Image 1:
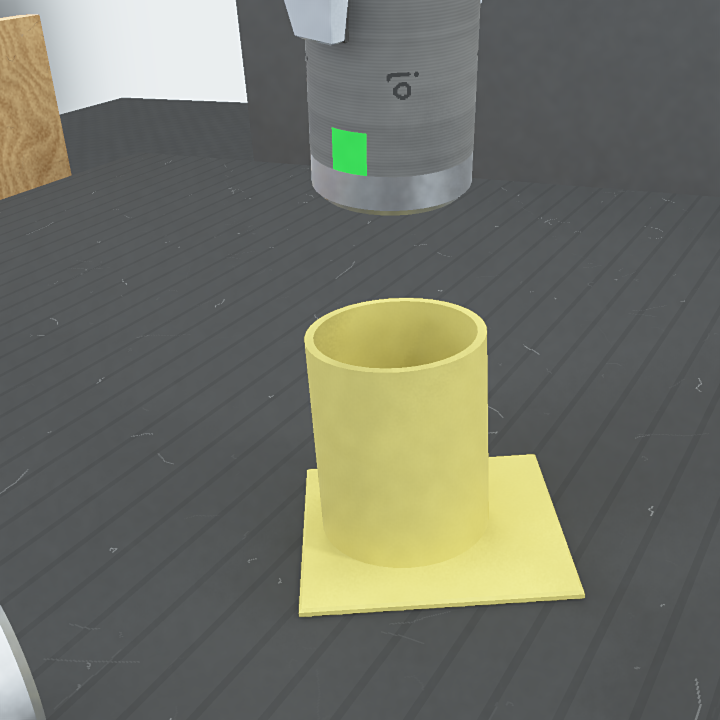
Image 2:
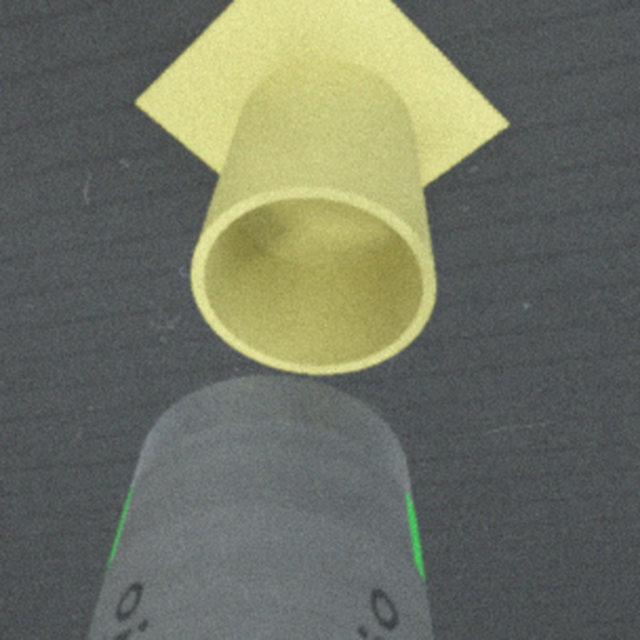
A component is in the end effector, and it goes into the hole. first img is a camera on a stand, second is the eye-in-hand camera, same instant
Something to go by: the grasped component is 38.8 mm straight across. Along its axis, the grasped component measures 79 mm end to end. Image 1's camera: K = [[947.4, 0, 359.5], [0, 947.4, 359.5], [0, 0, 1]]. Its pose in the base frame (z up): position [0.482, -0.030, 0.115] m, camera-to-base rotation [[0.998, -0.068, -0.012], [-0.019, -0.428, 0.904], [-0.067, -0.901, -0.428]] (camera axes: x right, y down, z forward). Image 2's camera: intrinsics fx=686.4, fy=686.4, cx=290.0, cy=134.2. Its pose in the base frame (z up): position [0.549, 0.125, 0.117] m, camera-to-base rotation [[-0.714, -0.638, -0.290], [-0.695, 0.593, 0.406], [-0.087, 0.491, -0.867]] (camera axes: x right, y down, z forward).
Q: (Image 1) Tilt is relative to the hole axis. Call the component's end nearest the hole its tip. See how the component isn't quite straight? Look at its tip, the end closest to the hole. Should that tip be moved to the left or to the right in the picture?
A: Right
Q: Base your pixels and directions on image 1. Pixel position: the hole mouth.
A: (395, 332)
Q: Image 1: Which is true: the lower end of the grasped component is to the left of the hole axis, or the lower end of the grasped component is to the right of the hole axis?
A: right
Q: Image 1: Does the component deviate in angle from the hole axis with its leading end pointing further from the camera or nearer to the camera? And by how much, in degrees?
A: 7° further
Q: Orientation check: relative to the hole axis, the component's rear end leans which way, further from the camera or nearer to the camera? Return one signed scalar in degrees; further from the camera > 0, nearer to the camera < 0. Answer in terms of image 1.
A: -7
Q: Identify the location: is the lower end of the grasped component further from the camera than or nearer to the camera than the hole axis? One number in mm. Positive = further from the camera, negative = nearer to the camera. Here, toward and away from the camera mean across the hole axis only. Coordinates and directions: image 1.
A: 3.5
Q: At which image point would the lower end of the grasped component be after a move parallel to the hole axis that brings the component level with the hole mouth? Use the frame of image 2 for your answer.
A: (294, 293)
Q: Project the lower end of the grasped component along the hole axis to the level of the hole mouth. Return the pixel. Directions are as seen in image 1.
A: (399, 326)
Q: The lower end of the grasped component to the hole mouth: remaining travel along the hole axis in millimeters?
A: 37.3 mm
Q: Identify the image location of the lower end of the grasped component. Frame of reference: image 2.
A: (274, 469)
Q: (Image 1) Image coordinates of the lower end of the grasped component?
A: (391, 186)
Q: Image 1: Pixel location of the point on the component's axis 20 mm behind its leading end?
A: (391, 105)
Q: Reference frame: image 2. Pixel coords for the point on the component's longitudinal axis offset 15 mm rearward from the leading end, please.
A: (267, 568)
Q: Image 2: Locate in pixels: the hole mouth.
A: (311, 288)
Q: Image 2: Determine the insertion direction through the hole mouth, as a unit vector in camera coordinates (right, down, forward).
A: [0.09, -0.49, 0.87]
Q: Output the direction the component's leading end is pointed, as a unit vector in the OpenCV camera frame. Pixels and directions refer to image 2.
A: [0.03, -0.38, 0.92]
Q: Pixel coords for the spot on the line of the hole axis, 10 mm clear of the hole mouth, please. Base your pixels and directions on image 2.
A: (308, 326)
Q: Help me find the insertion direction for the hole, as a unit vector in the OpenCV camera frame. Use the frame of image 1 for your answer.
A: [0.07, 0.90, 0.43]
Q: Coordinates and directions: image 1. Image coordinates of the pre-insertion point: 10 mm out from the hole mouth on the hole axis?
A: (393, 296)
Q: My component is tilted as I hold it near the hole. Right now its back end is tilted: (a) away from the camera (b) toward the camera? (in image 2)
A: b
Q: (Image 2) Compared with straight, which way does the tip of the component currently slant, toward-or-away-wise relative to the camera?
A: Away from the camera
